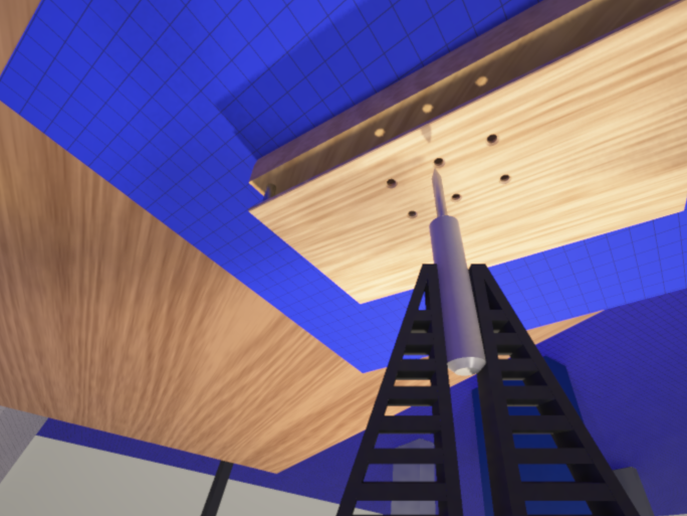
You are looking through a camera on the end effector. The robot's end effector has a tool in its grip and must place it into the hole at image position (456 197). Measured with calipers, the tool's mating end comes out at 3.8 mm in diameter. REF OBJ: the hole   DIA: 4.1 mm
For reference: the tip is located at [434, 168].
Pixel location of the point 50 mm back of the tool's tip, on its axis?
[451, 272]
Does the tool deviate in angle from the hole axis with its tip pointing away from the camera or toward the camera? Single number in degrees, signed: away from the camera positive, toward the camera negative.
0
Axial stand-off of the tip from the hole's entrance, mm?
8.5 mm
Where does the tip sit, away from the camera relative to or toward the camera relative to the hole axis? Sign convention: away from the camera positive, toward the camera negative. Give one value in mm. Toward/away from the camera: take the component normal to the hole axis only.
-26.5
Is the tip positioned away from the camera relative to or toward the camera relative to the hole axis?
toward
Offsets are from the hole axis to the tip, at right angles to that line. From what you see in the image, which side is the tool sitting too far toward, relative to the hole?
The left
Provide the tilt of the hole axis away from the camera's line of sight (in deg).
44°
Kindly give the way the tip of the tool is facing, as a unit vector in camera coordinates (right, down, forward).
[-0.01, -0.82, 0.57]
